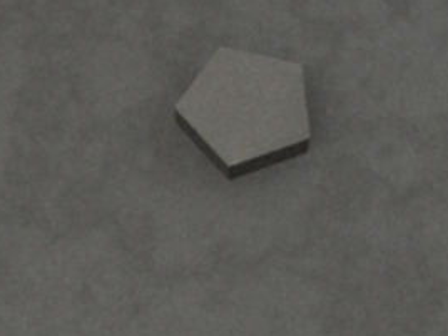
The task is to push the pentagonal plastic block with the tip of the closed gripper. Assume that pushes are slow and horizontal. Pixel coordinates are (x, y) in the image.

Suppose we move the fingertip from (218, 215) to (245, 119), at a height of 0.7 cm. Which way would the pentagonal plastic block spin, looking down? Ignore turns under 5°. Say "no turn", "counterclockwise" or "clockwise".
no turn
